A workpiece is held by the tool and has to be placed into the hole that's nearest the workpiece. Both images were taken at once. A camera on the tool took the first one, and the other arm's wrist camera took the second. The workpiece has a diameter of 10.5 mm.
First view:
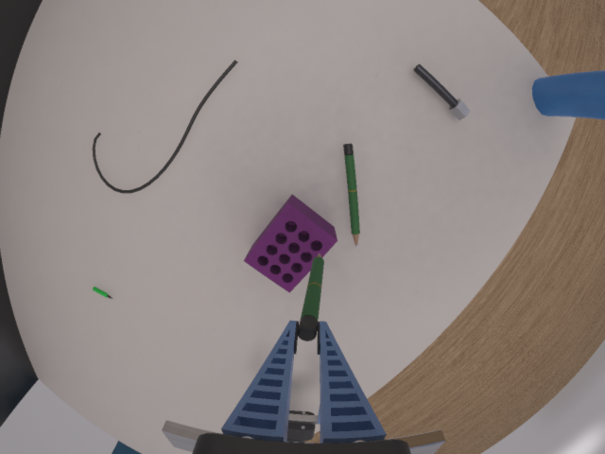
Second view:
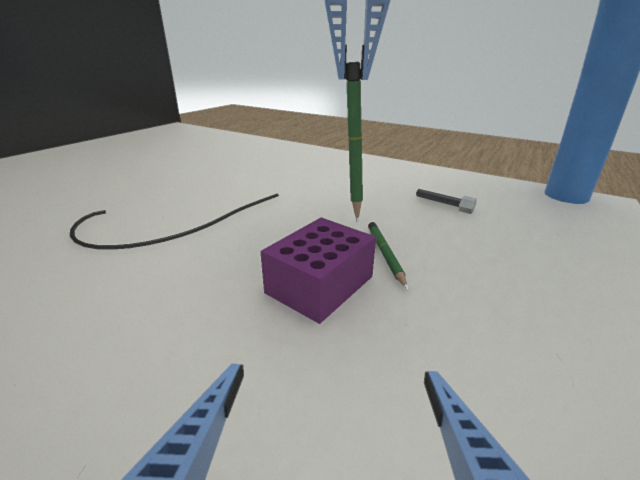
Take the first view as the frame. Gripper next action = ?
Swing the workpiece's back end 4° to the right and 4° further from the camera, pivoting on its leading end. Shift the workpiece 3.0 mm to the left and 0.9 mm nearer to the camera. Then push it straight in.
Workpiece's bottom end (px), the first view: [319, 253]
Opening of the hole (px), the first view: [316, 246]
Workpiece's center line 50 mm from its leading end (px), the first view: [316, 276]
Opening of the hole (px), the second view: [352, 239]
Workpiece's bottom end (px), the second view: [357, 222]
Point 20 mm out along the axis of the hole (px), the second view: [353, 219]
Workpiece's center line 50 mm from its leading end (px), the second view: [355, 165]
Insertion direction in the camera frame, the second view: [-0.01, 0.87, 0.48]
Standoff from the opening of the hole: 17.5 mm
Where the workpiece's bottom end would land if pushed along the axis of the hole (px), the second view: [356, 240]
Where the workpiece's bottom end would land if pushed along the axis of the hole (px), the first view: [319, 246]
